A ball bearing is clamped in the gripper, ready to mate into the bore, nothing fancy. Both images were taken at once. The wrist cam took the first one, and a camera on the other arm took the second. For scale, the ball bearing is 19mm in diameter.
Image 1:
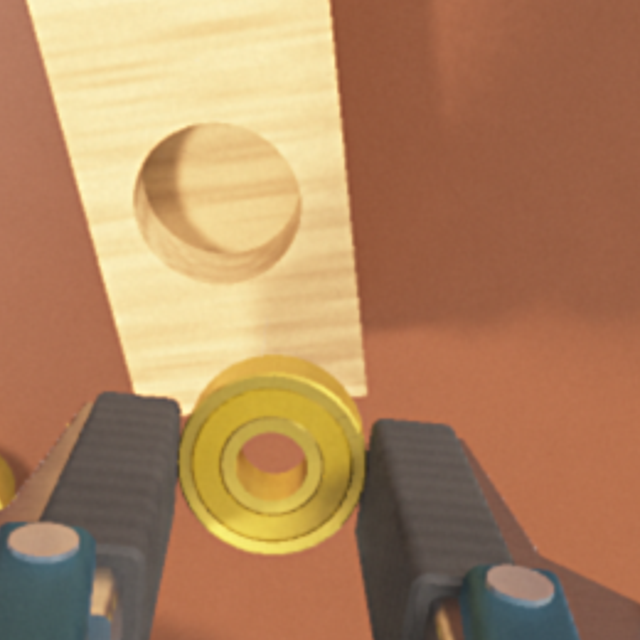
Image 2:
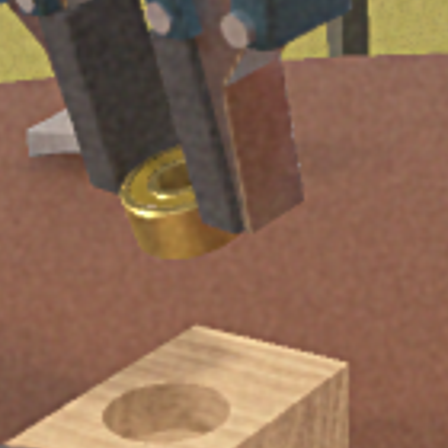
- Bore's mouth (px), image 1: [217, 207]
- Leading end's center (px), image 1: [274, 441]
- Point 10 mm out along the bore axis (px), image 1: [211, 244]
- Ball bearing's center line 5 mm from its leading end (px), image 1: [273, 455]
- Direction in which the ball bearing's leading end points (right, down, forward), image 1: [0.04, -0.34, 0.94]
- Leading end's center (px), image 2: [195, 221]
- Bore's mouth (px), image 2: [166, 411]
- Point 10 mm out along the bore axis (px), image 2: [161, 352]
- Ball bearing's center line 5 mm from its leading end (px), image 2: [186, 195]
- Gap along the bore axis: 24.7 mm
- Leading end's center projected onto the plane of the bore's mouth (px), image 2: [203, 363]
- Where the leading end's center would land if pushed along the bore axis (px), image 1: [278, 327]
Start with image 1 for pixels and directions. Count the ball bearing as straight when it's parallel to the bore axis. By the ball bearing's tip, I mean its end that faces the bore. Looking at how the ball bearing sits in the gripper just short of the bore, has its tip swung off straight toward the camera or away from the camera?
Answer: Its tip has swung 19° away from the camera.
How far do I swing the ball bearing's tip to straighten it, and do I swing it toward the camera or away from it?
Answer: 19°, toward the camera
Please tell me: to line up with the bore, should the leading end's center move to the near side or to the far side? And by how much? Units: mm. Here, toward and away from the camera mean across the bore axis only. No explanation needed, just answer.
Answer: 15.0 mm to the near side
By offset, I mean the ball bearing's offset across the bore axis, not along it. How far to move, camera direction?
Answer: 15.0 mm toward the camera.
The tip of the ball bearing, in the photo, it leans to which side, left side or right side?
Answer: right
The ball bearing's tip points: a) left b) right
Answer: b
